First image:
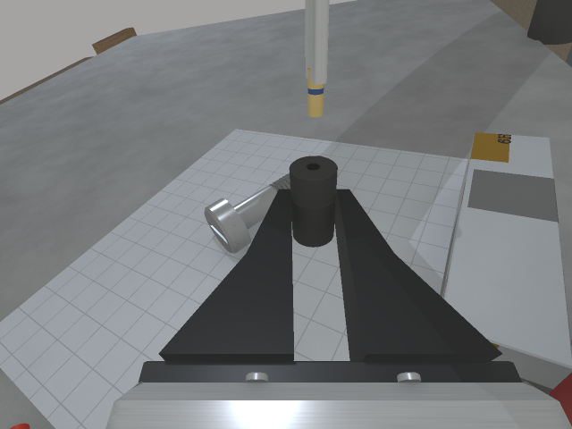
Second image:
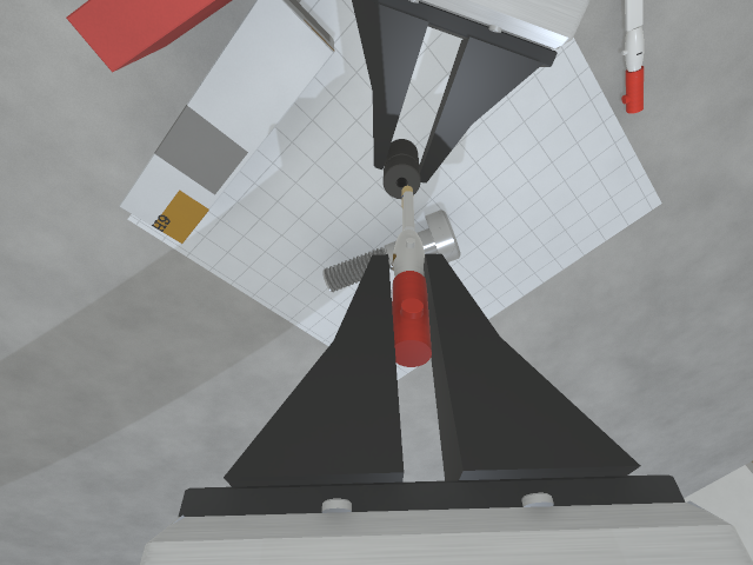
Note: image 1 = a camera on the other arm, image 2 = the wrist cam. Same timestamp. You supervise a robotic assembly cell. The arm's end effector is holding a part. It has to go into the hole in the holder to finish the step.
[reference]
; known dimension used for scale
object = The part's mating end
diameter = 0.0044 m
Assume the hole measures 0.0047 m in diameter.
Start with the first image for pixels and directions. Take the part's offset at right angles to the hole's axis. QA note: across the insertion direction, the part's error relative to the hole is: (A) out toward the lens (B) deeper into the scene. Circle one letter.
A
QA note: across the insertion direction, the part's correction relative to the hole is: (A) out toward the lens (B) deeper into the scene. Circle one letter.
B
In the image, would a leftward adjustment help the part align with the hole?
Yes
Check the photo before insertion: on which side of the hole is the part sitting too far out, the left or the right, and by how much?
The right, 0.6 mm
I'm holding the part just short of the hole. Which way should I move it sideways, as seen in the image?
Left.
